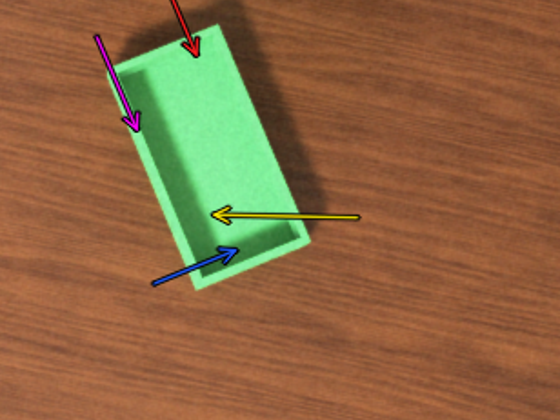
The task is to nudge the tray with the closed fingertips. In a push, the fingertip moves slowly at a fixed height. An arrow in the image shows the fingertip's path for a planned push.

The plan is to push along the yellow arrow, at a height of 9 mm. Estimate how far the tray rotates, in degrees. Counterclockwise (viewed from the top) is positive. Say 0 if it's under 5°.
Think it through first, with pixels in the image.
The push goes from [357, 217] to [214, 214].
In the image, it goes mostly left.
The center of mass is at [206, 158].
The push's line passes below the center of mass.
Pushing left, below the center of mass, turns it clockwise.
Answer: -29
